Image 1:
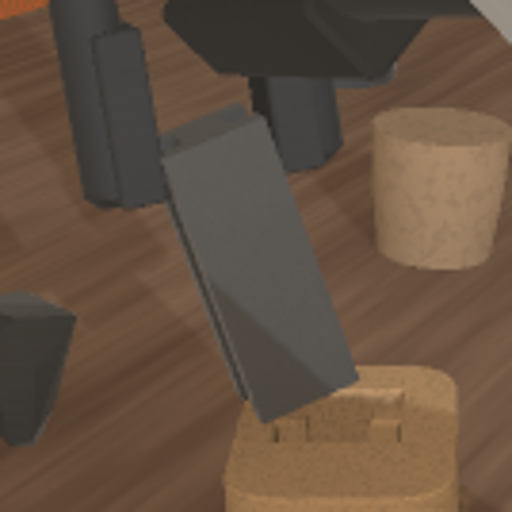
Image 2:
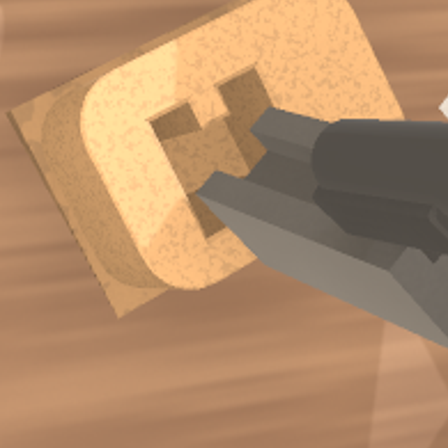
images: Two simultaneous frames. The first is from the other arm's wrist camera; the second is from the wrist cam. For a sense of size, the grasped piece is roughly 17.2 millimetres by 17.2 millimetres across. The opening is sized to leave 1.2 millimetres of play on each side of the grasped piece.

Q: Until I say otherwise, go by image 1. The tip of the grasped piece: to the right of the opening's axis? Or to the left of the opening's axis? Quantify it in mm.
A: left, 6.6 mm
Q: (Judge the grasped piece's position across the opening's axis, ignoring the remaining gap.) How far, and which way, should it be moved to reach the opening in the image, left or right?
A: 6.6 mm right
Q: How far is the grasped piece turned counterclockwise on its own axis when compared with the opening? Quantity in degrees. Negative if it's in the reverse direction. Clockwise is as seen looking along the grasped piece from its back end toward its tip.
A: 22
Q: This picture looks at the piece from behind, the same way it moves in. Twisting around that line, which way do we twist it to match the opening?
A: Clockwise.
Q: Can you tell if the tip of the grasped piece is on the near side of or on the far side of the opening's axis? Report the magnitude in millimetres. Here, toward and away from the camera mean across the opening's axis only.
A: far side, 0.4 mm
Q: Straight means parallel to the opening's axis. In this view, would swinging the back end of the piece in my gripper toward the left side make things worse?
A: Yes
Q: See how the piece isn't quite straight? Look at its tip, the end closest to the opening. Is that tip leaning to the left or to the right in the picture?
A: Right
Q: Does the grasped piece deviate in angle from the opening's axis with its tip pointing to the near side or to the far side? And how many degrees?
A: near side, 1°
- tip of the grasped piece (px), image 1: (297, 387)
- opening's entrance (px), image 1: (338, 414)
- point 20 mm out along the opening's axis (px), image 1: (333, 299)
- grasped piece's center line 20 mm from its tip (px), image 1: (256, 277)
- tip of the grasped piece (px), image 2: (266, 186)
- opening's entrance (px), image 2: (233, 151)
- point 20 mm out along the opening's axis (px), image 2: (289, 138)
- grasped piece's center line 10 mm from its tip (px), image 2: (303, 199)
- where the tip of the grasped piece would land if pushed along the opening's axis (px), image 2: (253, 188)
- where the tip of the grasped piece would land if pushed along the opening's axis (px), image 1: (298, 415)
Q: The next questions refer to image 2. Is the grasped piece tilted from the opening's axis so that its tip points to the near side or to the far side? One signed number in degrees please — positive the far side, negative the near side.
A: -6
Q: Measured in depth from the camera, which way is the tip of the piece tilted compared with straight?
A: Toward the camera
